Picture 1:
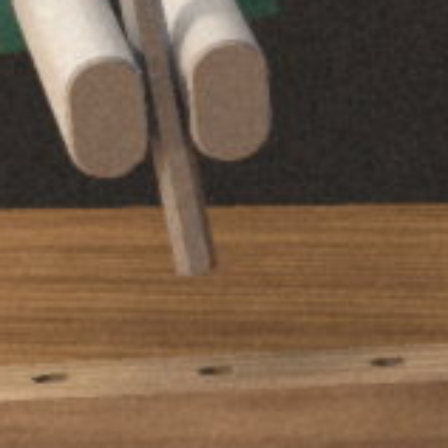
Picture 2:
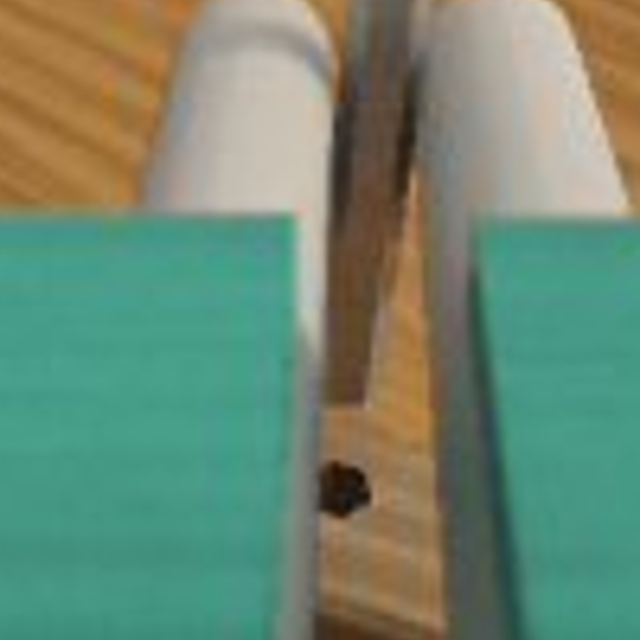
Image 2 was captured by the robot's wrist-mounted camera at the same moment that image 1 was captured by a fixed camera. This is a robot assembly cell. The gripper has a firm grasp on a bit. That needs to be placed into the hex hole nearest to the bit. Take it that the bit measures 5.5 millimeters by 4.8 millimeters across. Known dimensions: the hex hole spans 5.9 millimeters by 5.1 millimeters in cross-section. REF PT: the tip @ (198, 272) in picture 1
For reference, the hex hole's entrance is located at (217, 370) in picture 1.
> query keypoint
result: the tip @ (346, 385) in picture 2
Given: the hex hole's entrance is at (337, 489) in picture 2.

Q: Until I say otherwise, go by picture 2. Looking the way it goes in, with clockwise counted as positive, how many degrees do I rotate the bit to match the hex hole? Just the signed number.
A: +21
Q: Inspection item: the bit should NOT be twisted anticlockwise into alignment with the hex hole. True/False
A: True
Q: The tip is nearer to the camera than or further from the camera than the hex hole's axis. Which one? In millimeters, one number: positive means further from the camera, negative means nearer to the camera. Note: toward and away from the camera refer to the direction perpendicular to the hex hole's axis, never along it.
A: 0.0
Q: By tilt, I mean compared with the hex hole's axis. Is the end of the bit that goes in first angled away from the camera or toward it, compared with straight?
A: toward
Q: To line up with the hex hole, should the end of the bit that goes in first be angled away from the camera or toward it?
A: away
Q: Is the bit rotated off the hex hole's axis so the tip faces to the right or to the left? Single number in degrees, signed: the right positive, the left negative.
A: -5
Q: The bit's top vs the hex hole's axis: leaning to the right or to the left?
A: right
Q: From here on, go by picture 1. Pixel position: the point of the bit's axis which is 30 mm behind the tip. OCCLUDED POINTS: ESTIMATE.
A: (152, 55)
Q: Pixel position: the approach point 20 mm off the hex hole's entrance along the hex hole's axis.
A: (197, 222)
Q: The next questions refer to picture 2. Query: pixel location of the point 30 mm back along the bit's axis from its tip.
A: (380, 79)
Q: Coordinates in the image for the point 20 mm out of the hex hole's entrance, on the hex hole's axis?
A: (335, 327)
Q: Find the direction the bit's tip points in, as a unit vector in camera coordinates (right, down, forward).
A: [-0.04, 0.71, 0.71]
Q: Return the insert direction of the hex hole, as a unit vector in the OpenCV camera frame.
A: [0.04, 0.69, 0.73]
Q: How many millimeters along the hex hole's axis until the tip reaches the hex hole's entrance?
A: 13.4 mm
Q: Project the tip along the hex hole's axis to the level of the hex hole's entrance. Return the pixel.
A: (347, 489)
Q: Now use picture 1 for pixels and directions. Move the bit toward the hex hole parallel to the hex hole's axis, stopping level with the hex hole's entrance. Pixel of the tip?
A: (211, 370)
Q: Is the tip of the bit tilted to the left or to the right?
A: The tip is tilted to the right.
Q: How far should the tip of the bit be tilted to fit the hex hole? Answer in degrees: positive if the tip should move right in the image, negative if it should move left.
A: -4°
